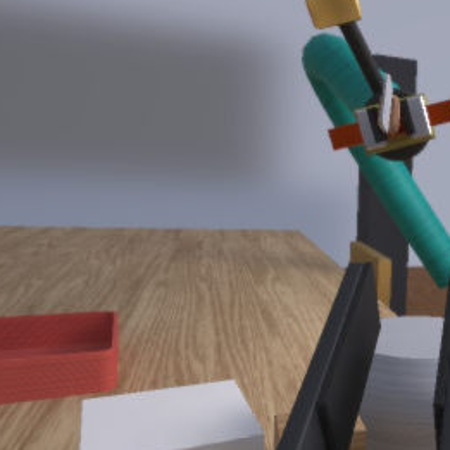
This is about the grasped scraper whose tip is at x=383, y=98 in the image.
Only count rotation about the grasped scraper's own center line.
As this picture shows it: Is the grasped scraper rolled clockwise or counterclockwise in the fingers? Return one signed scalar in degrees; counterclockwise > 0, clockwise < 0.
-22
